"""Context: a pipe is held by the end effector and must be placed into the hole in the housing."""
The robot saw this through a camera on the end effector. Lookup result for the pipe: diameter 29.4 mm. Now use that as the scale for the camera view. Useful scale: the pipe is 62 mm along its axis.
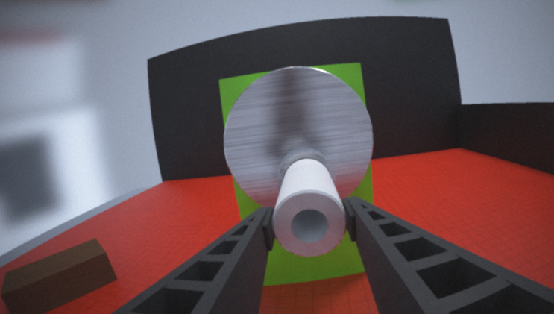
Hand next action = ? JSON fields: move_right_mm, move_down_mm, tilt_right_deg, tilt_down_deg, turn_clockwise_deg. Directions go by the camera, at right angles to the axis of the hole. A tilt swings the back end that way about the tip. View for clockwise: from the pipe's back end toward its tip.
{"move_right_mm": 0.3, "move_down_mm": 1.8, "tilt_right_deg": 3, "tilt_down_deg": -1, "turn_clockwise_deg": 0}
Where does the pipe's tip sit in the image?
x=307, y=182
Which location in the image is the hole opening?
x=307, y=181
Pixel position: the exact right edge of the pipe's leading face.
x=330, y=181
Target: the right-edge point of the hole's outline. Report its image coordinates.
x=330, y=181
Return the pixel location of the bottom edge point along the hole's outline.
x=306, y=204
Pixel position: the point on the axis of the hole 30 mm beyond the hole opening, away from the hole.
x=310, y=195
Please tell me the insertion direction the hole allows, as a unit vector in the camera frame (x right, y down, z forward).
[-0.05, -0.14, 0.99]
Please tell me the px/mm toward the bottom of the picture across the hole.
1.5
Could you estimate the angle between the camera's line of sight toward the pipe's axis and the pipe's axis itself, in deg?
16°
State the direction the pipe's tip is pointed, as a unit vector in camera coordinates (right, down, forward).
[0.00, -0.16, 0.99]
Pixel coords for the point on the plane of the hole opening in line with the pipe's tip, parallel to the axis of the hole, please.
x=306, y=179
